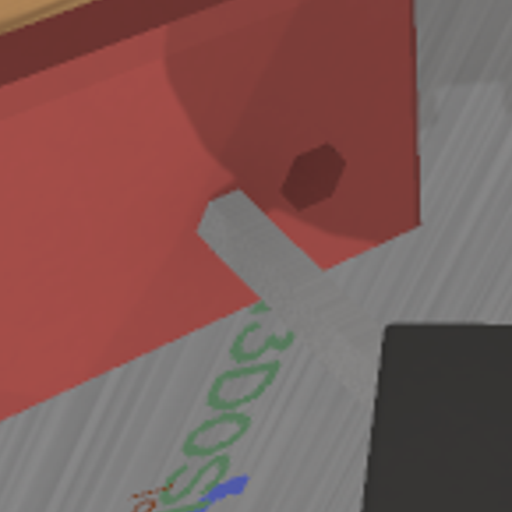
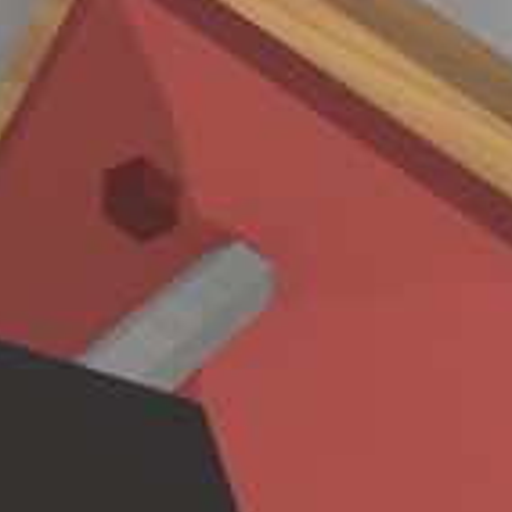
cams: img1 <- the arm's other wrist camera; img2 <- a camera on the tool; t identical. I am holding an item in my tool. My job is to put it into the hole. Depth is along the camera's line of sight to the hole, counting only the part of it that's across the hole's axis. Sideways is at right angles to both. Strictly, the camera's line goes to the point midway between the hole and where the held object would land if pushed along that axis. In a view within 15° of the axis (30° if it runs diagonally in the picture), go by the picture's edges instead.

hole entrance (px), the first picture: (313, 176)
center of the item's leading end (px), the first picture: (224, 218)
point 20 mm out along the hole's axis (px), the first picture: (505, 366)
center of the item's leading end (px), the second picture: (240, 275)
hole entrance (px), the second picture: (140, 199)
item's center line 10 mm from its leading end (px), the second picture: (148, 353)
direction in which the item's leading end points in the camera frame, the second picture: [0.57, -0.38, 0.72]
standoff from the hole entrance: 0.2 mm
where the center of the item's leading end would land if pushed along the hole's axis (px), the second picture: (242, 274)
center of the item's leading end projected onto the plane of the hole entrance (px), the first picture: (222, 216)
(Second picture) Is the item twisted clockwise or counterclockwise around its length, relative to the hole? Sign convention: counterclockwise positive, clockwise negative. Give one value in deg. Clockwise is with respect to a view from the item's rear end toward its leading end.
-1.0
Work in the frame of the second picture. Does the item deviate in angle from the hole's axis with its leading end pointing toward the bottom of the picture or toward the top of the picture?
up
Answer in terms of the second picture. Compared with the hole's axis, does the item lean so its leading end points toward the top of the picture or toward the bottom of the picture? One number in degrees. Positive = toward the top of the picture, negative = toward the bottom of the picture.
3.0
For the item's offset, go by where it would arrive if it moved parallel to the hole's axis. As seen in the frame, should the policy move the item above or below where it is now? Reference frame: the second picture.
Above
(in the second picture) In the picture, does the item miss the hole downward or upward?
It misses downward in the picture.
